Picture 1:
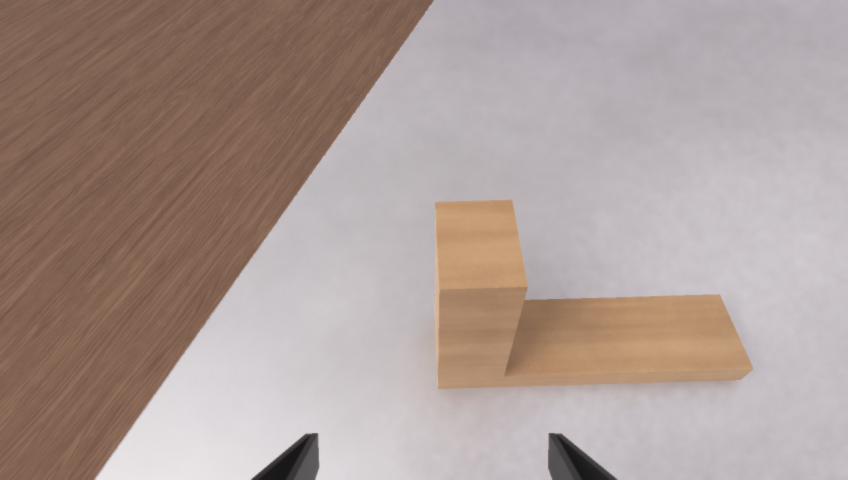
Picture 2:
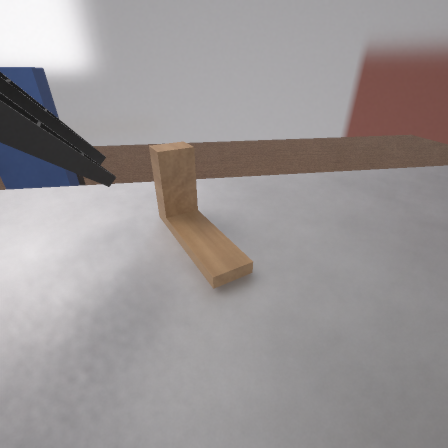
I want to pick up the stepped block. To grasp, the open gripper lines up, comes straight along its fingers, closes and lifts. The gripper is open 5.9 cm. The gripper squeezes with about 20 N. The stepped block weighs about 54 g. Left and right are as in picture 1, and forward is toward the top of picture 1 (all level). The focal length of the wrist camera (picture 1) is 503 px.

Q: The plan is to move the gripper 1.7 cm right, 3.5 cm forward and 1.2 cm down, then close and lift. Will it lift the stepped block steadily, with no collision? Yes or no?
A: No
